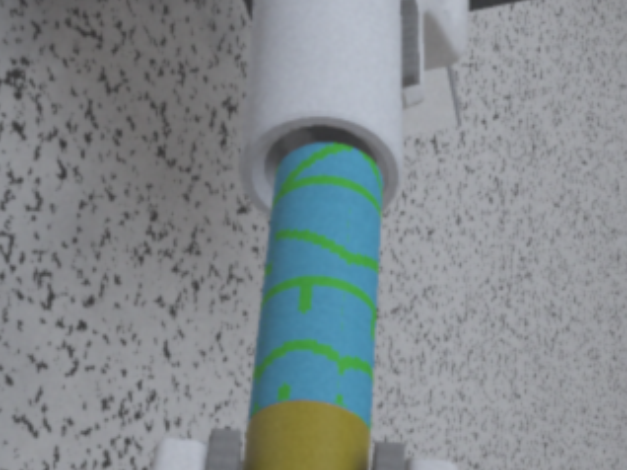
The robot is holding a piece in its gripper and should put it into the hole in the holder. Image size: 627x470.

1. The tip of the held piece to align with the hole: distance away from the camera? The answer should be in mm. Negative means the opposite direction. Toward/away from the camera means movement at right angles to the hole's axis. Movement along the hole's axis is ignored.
5.8

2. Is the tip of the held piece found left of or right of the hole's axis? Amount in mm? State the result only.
right, 0.9 mm

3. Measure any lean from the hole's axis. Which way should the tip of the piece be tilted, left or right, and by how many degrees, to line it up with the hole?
Left, 2 degrees

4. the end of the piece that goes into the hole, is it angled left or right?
right
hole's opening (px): (320, 177)
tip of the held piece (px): (329, 180)
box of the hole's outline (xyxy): [263, 133, 377, 218]
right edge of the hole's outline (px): (377, 179)
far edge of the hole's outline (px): (318, 218)
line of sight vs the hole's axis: 44°
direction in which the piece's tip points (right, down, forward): [0.07, -0.87, 0.49]
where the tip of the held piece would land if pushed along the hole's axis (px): (330, 135)
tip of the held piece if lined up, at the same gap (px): (318, 222)
